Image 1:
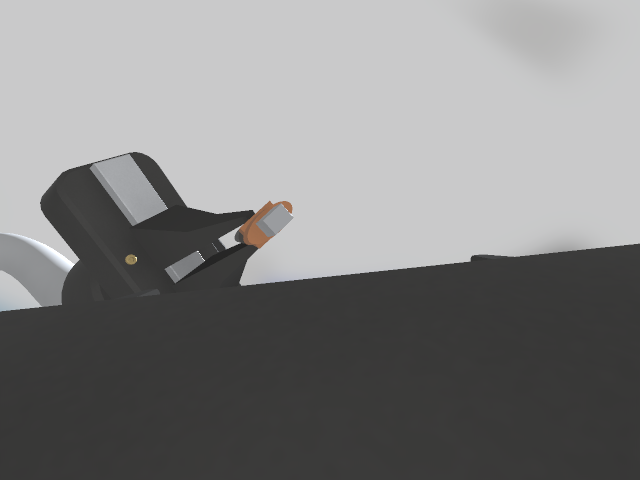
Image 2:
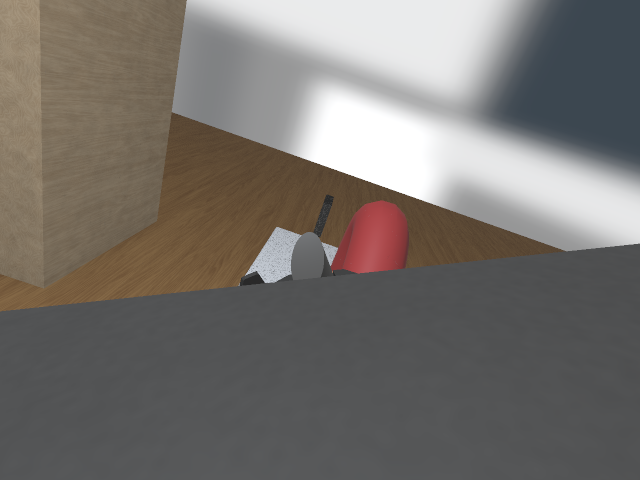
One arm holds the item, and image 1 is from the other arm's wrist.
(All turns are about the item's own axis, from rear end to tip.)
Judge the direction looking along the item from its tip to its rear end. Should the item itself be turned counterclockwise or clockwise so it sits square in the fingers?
clockwise
